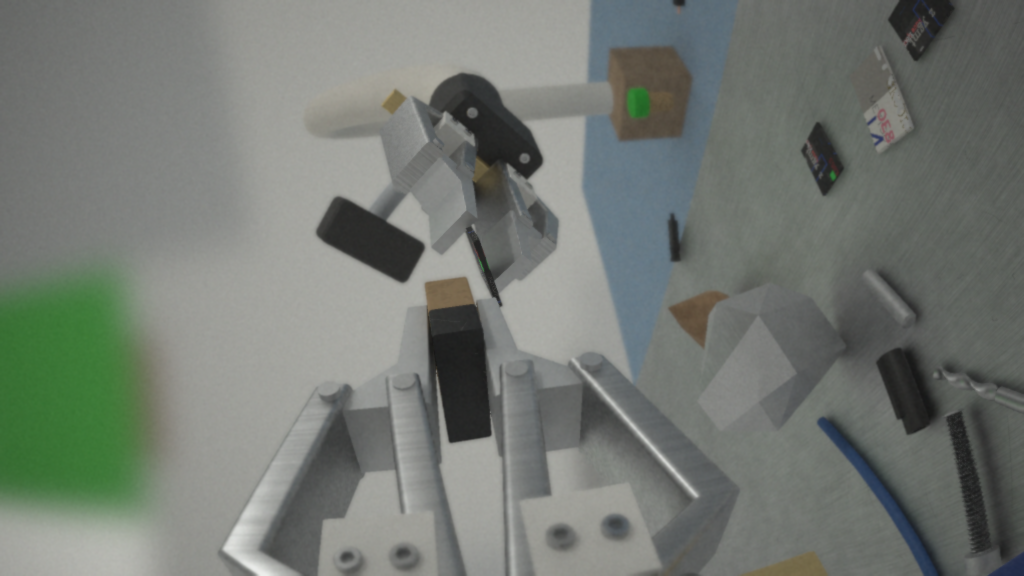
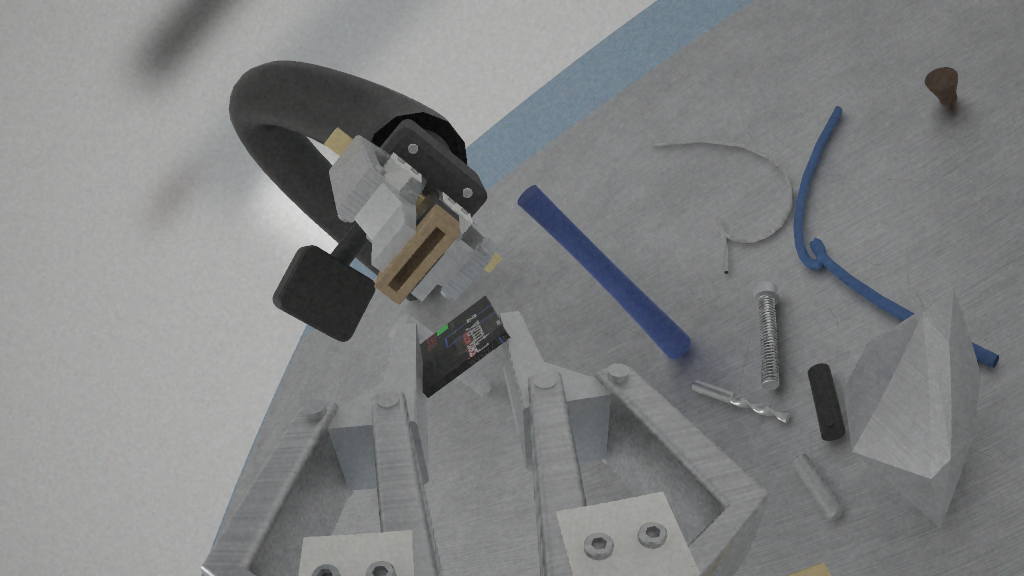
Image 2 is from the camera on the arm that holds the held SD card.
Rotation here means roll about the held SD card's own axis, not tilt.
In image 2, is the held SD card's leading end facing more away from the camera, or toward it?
away

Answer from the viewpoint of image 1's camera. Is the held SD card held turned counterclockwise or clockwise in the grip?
clockwise
